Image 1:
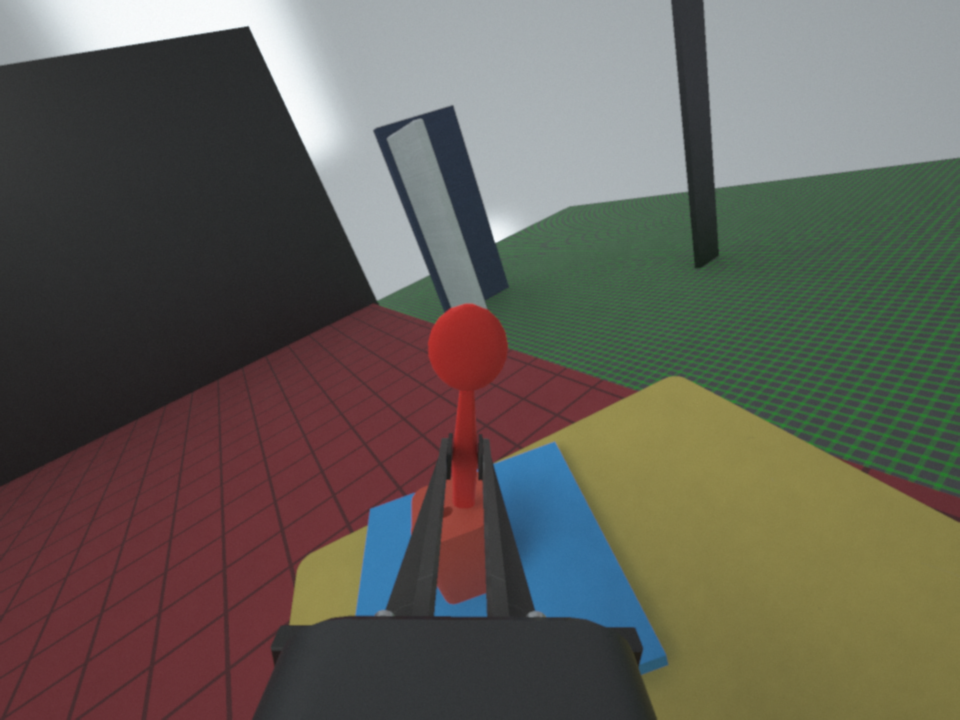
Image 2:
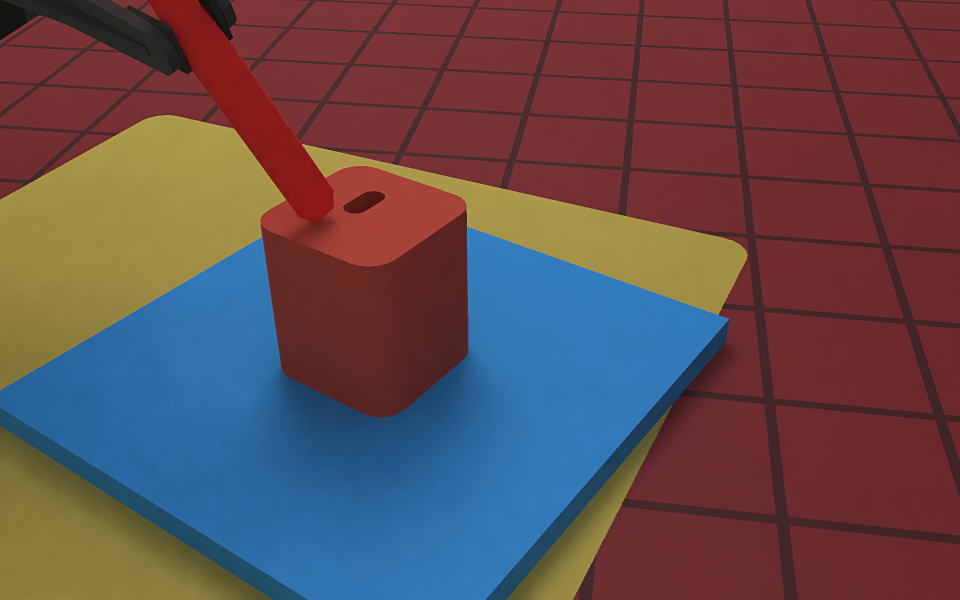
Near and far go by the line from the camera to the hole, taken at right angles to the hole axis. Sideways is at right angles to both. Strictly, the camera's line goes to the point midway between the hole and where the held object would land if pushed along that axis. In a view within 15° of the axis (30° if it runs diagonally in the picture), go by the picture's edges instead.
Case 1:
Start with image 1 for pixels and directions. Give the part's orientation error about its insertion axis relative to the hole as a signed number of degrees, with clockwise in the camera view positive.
11.1°
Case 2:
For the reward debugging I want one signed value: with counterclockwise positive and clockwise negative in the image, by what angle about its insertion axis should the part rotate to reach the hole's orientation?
11.1°
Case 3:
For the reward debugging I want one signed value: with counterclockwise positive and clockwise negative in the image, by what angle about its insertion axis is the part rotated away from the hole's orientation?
-11.1°
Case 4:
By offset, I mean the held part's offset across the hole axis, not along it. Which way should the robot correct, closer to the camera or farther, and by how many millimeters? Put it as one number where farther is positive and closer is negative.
+6 mm
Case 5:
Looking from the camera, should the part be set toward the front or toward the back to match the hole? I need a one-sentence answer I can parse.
It should be set toward the back.
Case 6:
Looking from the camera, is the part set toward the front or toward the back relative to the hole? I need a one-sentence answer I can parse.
It is set toward the front.
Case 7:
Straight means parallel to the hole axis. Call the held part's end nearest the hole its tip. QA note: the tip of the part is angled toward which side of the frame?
Left
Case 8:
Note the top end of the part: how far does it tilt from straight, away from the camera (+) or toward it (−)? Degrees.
-25.3°
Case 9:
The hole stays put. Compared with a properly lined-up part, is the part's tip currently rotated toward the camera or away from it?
The tip is rotated 25.3° away from the camera.
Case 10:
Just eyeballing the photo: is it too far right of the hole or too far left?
It's too far right.
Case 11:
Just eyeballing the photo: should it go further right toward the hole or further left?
It should go further left.
